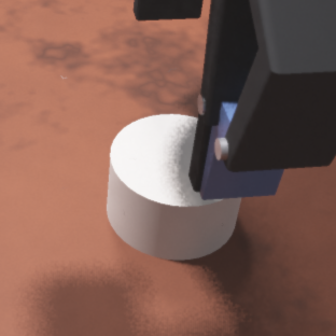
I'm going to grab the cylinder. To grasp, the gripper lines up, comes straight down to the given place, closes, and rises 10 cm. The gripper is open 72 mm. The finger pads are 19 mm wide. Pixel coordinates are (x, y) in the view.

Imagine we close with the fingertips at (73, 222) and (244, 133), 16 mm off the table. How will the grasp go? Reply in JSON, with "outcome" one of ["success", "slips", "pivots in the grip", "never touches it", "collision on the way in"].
{"outcome": "success"}
